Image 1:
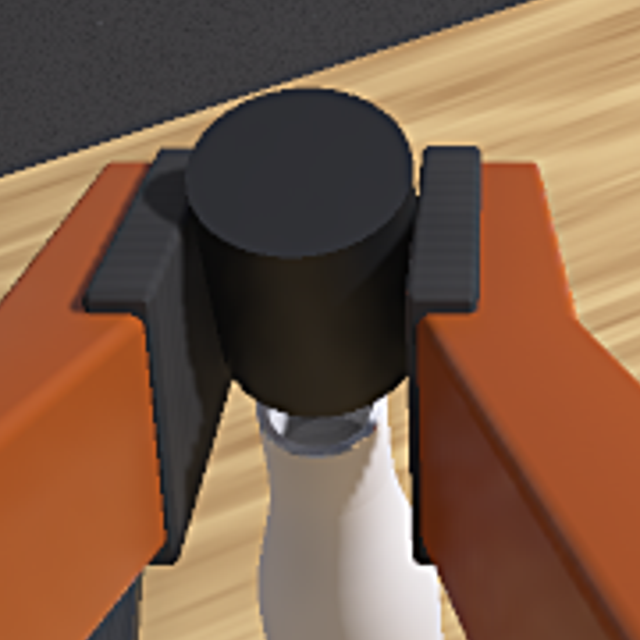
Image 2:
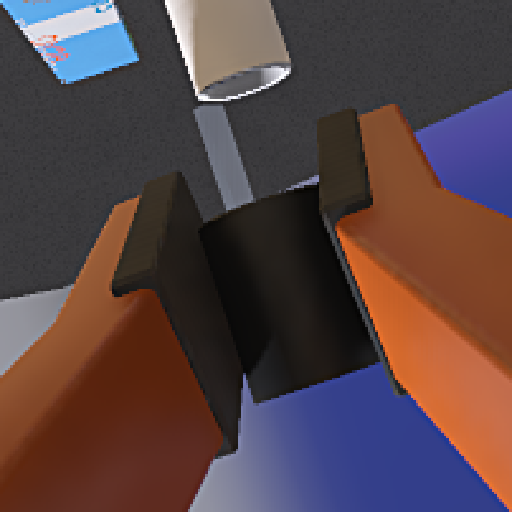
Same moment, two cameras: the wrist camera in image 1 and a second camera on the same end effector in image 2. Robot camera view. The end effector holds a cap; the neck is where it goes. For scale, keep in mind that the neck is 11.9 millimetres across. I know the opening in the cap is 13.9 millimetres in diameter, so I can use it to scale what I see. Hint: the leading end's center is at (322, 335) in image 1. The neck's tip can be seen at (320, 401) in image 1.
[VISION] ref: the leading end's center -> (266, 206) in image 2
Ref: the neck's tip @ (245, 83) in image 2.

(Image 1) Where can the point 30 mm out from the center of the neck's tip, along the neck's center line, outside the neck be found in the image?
(288, 183)
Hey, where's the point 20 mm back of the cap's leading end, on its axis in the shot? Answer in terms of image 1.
(300, 174)
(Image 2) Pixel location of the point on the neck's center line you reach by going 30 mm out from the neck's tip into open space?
(327, 324)
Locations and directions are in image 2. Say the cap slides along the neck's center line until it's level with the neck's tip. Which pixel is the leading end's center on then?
(225, 83)
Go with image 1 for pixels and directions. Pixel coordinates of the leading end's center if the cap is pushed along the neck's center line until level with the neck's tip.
(336, 436)
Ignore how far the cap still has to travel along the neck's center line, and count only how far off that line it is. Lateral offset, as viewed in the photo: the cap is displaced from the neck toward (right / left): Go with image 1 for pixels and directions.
Right
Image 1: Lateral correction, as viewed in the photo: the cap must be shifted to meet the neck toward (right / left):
Left
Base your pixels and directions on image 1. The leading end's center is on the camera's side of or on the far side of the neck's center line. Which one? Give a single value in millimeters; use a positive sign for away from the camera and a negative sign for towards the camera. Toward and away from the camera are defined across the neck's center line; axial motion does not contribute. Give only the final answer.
-4.0
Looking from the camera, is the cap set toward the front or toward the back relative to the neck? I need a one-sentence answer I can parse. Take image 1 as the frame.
It is set toward the front.
